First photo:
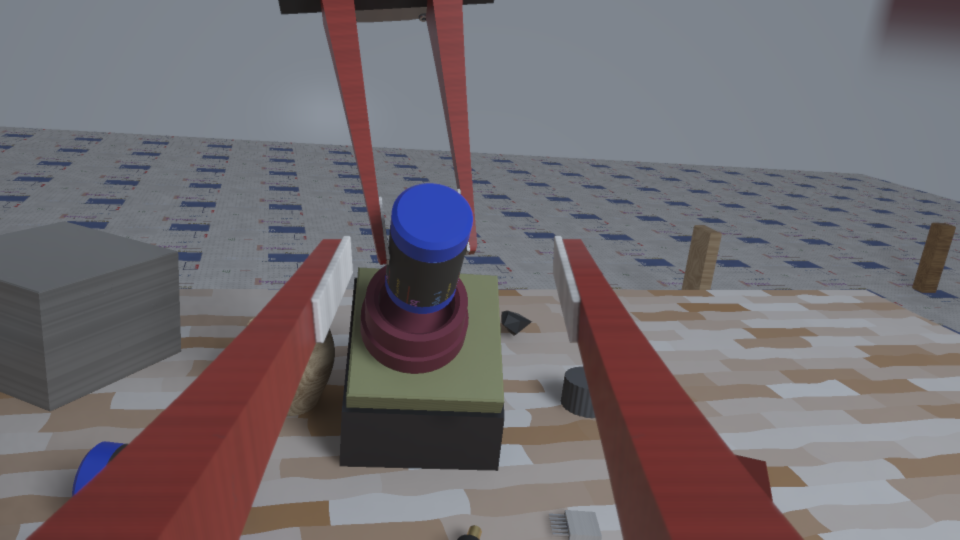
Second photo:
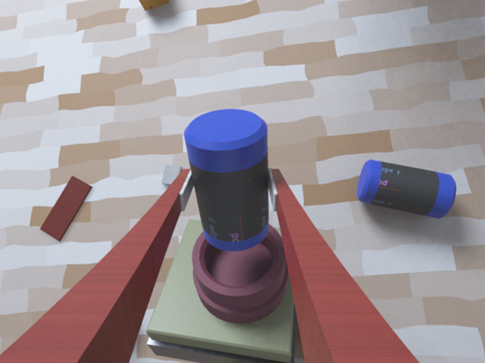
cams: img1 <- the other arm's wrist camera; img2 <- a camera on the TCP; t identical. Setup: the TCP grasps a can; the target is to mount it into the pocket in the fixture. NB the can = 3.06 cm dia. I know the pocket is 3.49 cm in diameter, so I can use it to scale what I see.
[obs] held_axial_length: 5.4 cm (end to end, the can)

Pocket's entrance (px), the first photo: (417, 297)
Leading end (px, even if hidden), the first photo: (420, 284)
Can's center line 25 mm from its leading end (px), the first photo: (425, 254)
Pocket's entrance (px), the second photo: (238, 251)
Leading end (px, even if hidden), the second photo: (236, 228)
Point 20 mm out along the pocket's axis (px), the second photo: (235, 225)
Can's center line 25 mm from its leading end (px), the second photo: (231, 186)
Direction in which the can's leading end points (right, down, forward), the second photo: [0.06, 0.80, 0.60]
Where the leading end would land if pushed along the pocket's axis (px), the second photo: (238, 246)
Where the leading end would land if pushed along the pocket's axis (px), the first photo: (418, 303)

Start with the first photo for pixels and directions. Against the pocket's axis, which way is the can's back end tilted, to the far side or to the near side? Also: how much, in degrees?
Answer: 6 degrees to the near side

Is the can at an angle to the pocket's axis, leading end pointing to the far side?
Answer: Yes

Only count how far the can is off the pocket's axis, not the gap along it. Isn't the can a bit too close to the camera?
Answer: Yes

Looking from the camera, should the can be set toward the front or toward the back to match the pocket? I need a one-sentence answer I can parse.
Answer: It should be set toward the back.

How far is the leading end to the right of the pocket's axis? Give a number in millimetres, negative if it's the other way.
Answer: +0.7

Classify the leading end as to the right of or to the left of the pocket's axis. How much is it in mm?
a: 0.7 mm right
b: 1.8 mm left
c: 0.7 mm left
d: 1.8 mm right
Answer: a

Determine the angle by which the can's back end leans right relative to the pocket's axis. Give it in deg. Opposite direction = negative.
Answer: +1
